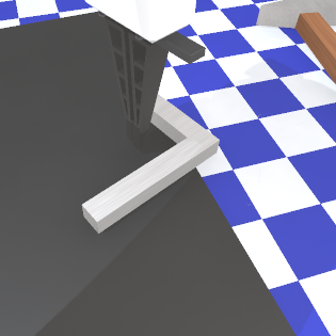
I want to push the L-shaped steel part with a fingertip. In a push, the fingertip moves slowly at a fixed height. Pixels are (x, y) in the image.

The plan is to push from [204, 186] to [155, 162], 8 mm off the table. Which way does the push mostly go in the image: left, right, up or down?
left

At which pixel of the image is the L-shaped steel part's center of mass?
[158, 150]

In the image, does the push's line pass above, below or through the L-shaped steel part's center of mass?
Below it

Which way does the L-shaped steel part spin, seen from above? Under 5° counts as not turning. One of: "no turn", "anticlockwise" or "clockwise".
clockwise
